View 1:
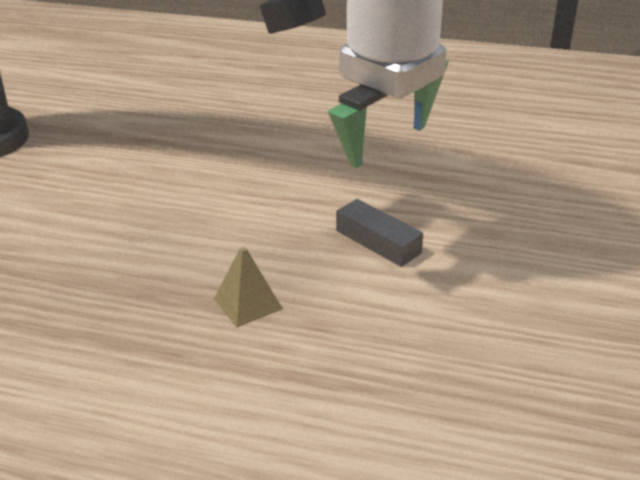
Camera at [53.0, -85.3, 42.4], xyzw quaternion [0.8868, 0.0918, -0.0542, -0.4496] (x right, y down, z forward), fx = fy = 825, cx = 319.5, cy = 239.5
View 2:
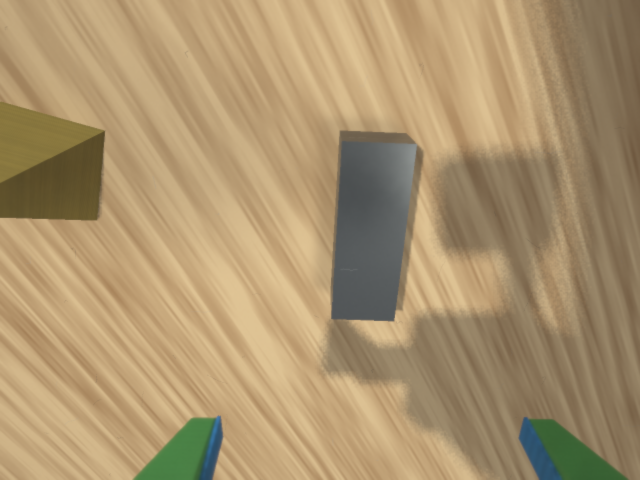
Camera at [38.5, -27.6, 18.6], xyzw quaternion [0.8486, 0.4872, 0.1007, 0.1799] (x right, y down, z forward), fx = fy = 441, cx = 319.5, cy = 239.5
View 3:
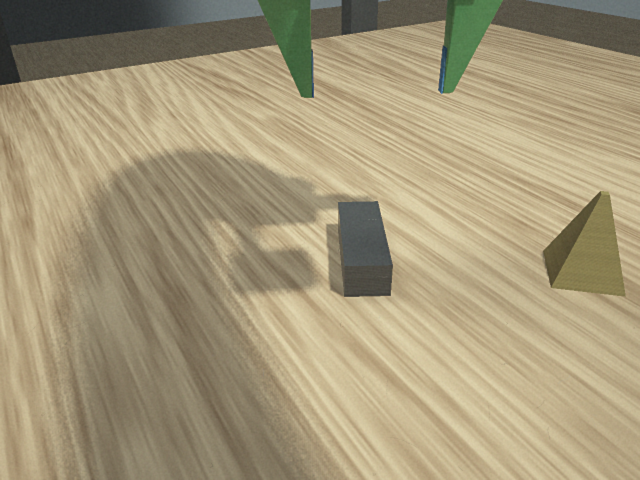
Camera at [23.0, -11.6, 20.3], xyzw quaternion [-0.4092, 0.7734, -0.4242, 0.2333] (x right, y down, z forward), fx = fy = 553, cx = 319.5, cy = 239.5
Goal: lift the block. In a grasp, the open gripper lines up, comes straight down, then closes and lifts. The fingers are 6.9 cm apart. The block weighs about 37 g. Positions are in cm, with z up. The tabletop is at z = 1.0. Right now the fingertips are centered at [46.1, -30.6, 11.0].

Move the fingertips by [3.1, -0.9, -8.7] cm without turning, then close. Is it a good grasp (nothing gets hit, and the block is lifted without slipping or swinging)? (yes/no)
no

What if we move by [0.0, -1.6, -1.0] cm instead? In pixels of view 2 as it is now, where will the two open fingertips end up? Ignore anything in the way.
[179, 418] and [444, 420]

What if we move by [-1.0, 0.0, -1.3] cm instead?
[209, 358] and [484, 359]

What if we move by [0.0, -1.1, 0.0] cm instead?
[184, 443] and [476, 444]

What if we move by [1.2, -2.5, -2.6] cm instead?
[196, 413] and [422, 414]

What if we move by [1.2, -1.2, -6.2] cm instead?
[248, 329] and [432, 330]
